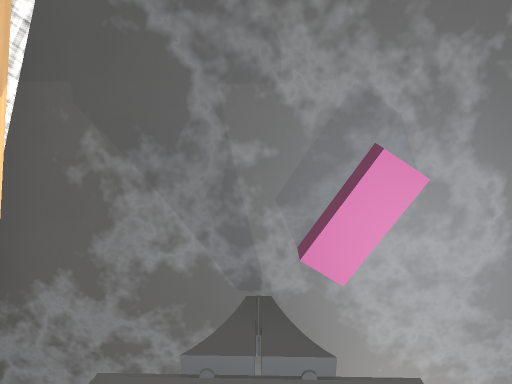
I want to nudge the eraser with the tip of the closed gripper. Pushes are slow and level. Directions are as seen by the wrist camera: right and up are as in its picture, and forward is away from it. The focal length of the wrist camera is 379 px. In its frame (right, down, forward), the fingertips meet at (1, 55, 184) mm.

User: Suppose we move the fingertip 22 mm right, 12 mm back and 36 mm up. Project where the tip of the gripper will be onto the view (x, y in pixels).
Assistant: (307, 232)

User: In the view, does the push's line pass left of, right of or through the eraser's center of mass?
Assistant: Left of it

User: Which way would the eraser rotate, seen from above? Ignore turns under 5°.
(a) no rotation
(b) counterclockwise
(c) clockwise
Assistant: c
